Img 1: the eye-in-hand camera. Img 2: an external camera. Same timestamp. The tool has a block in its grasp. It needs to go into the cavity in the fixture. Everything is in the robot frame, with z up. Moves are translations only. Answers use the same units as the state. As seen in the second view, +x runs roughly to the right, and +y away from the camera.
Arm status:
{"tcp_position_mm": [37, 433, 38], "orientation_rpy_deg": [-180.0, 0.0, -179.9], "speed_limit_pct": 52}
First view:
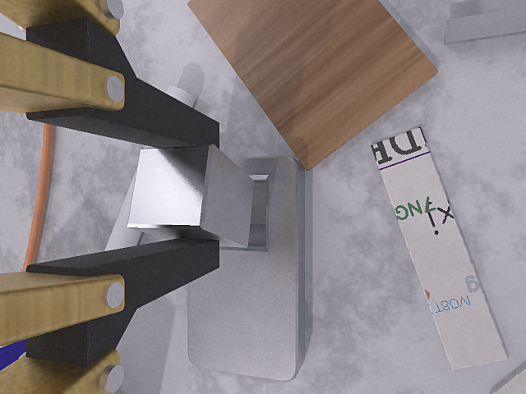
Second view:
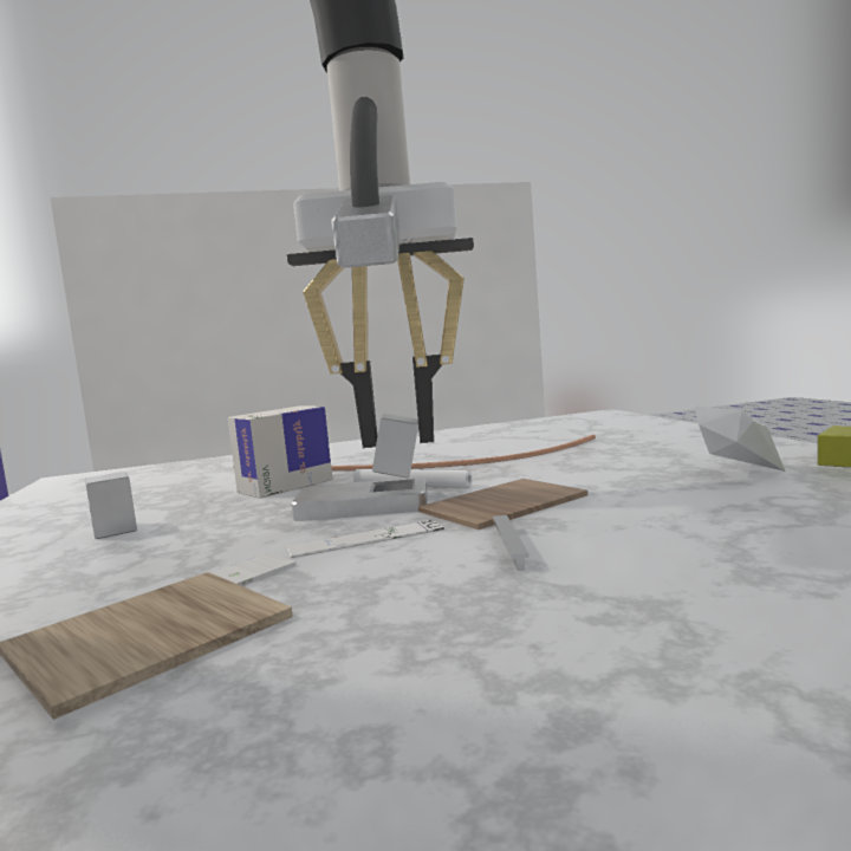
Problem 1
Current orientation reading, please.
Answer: [-180.0, 0.0, -179.9]
